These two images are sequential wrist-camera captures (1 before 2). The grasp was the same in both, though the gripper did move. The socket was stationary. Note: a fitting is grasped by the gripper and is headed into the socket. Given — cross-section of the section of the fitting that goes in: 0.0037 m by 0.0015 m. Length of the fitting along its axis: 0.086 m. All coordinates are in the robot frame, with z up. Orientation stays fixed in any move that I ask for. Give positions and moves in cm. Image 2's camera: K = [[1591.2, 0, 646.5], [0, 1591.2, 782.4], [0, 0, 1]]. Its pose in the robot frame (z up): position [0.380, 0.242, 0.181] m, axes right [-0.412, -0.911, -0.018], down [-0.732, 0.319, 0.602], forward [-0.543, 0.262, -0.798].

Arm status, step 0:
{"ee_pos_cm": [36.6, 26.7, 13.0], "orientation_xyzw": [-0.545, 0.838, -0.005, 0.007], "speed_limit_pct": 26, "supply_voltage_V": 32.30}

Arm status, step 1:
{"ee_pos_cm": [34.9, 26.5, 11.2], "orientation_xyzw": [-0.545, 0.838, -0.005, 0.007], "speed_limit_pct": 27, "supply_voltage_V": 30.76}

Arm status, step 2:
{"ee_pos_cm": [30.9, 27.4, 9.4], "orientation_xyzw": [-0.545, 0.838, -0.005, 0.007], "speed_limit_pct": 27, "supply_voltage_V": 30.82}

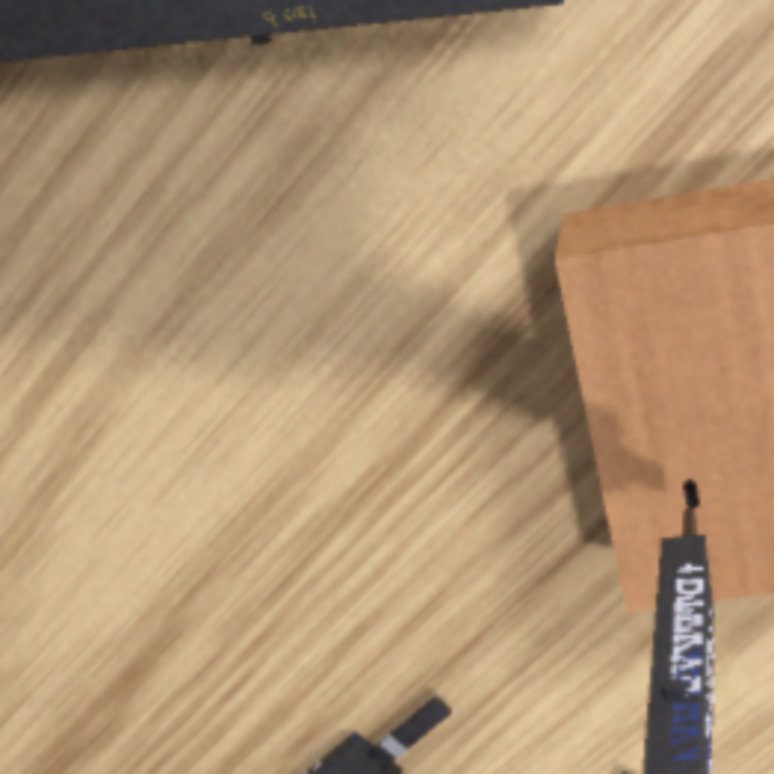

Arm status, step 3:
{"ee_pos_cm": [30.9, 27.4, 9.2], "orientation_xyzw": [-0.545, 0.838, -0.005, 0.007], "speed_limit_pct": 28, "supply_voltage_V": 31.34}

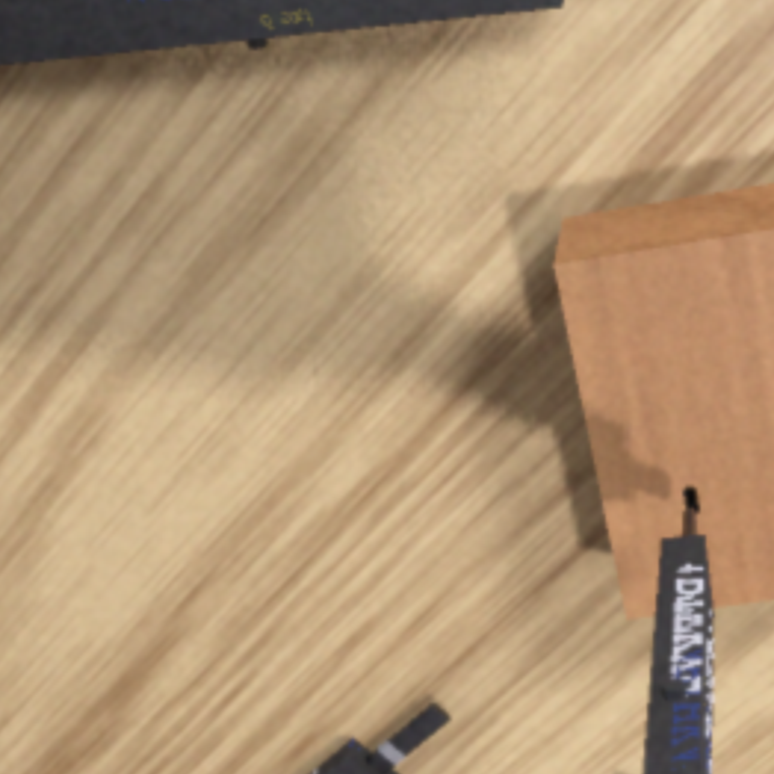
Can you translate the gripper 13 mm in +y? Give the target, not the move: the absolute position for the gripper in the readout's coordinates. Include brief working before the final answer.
Now at [30.9, 27.4, 9.2]
Move by [0.0, 1.3, 0.0]
x: 30.9 + 0.0 = 30.9
y: 27.4 + 1.3 = 28.7
z: 9.2 + 0.0 = 9.2
Answer: [30.9, 28.7, 9.2]
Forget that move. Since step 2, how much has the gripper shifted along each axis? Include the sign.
[0.0, 0.0, -0.2]
